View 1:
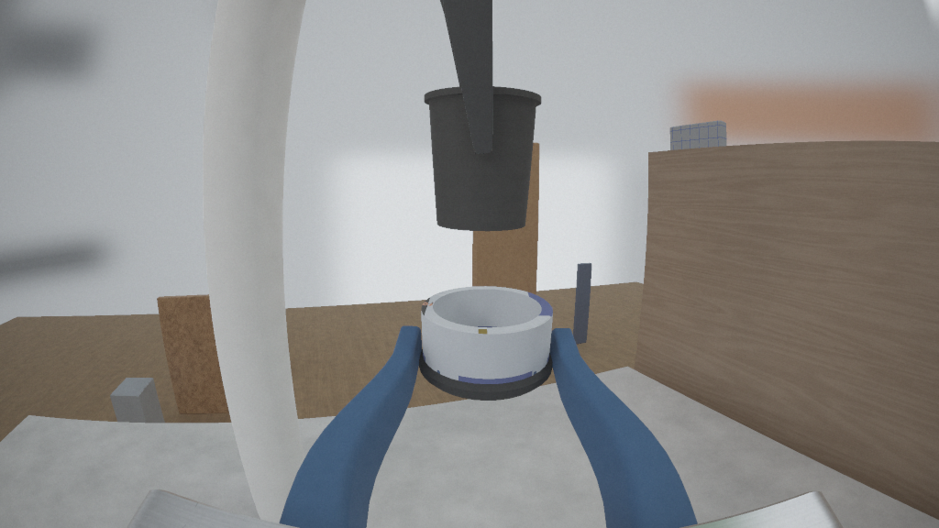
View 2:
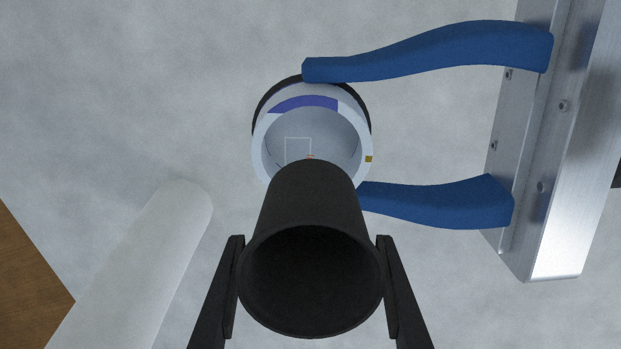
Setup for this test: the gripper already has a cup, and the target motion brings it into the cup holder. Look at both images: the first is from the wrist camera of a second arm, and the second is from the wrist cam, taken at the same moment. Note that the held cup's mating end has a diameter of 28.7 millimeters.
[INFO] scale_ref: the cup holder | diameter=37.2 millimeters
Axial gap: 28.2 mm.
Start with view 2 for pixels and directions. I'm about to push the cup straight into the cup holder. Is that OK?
Yes. It's lined up and straight, so guide it straight in.
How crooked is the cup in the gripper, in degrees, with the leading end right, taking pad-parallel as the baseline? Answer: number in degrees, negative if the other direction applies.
0
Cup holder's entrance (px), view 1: (487, 305)
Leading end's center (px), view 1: (481, 223)
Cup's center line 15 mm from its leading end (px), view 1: (481, 177)
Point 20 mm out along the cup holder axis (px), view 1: (488, 248)
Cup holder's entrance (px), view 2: (311, 153)
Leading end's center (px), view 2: (311, 198)
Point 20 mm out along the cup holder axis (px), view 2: (311, 179)
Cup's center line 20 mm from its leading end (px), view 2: (310, 234)
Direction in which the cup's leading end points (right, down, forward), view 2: [0.01, -0.46, 0.89]
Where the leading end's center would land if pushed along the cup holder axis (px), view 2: (311, 160)
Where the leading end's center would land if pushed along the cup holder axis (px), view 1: (479, 305)
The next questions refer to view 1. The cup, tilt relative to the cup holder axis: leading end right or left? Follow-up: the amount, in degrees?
0°
